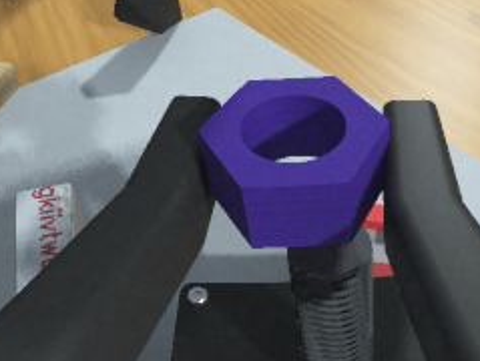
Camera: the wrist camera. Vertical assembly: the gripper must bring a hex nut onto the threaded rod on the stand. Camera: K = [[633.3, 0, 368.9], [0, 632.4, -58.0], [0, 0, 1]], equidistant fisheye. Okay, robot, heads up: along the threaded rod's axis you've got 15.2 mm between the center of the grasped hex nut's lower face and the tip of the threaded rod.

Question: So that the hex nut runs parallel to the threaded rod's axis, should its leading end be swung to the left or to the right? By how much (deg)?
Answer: 0°

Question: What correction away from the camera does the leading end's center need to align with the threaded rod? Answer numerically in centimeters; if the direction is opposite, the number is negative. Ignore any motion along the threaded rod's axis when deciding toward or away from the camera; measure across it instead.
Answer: 0.0

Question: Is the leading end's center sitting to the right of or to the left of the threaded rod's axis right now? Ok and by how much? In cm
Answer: Left, 0.4 cm
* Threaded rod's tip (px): (329, 244)
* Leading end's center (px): (298, 188)
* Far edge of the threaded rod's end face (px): (326, 215)
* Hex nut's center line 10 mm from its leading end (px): (294, 144)
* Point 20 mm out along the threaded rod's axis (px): (324, 165)
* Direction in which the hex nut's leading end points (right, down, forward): [0.00, 0.92, 0.40]
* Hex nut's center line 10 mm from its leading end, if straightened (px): (294, 144)
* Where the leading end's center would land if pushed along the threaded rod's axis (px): (304, 245)
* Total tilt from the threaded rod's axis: 0°
